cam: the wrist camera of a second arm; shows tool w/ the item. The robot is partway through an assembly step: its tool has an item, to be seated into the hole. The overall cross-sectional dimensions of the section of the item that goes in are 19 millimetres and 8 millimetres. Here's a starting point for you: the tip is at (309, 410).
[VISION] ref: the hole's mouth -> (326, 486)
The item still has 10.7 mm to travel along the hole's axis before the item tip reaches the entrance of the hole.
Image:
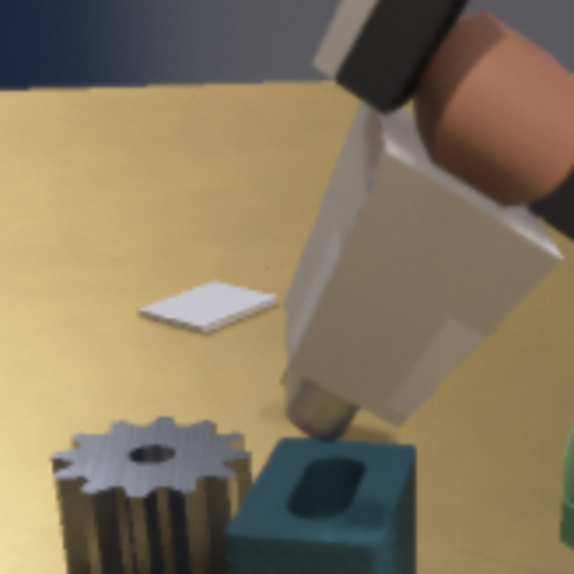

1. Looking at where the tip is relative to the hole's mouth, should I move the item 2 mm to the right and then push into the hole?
No. Tilt the item's tail end 32° to the left, pivoting on its tip. Roll it 14° clockwise, as seen from its tail end. Then make that move, and push it straight in.
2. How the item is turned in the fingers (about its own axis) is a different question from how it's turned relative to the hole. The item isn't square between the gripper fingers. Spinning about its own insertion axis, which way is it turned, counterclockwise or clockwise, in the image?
counterclockwise
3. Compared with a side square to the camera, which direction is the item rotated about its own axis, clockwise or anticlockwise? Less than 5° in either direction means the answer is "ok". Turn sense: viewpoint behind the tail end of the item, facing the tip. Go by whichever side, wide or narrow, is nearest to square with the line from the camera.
Anticlockwise
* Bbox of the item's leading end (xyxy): [284, 380, 334, 442]
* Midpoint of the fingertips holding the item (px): (463, 155)
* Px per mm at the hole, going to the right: 7.6
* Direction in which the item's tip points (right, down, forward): [-0.54, 0.77, 0.35]
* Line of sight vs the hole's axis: 65°
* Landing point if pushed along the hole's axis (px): (312, 486)
